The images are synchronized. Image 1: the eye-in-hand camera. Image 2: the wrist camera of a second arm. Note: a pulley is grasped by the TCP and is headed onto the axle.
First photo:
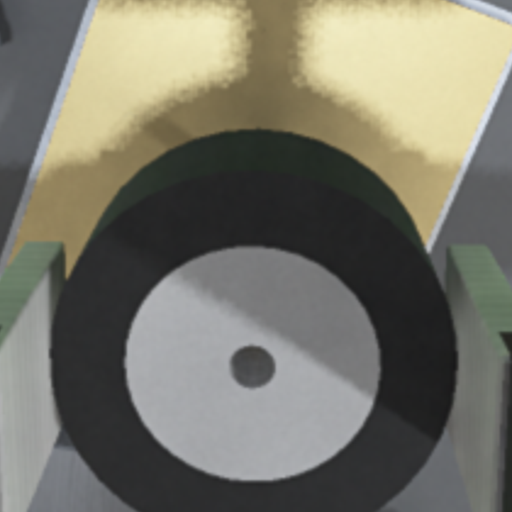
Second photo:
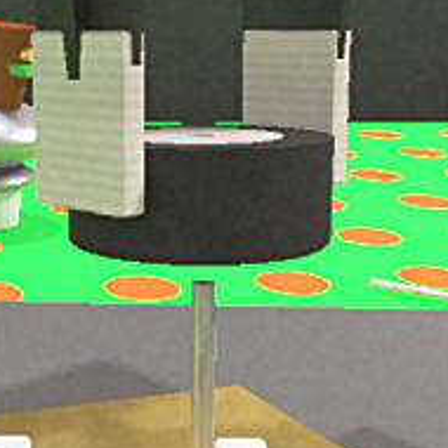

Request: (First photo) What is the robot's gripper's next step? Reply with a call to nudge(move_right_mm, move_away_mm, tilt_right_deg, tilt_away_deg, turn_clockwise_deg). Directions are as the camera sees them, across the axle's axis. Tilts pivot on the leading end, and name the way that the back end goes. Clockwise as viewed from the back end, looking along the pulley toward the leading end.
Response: nudge(0.8, 0.8, 1, 0, 0)
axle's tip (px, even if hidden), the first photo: [261, 278]
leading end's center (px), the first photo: [256, 296]
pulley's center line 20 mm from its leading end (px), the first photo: [252, 360]
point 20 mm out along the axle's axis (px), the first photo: [260, 335]
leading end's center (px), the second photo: [198, 240]
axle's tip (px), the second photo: [203, 282]
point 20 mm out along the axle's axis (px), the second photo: [204, 186]
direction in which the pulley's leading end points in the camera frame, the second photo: [0.00, 0.98, 0.18]
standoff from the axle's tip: 0.009 m
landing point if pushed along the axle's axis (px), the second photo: [198, 282]
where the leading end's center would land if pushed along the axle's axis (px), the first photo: [257, 273]
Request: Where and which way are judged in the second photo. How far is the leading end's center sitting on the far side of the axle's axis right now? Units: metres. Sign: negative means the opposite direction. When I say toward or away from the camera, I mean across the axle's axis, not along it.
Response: 0.000
